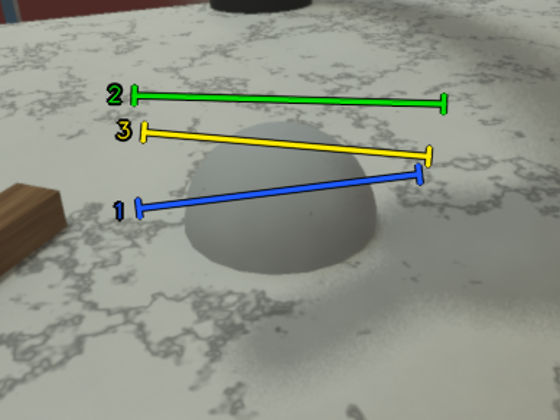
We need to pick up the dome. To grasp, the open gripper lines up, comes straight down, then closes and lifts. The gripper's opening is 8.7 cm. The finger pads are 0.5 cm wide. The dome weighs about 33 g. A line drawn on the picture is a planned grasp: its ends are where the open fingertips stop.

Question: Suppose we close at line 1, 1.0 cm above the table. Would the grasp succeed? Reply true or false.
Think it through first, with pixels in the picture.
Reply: Open fingertips: [138, 208] and [419, 174]
Way in: clear.
The fingers overlap it by 2.0 cm from their tips.
Width at the pads: 5.5 cm
Once gripped, the pads press on it about 20° from head-on.
Weight: about 33 g
Center of mass: [279, 185], 0.2 cm horizontally from the middle of where it's gripped
The pads can hold that.
Answer: true
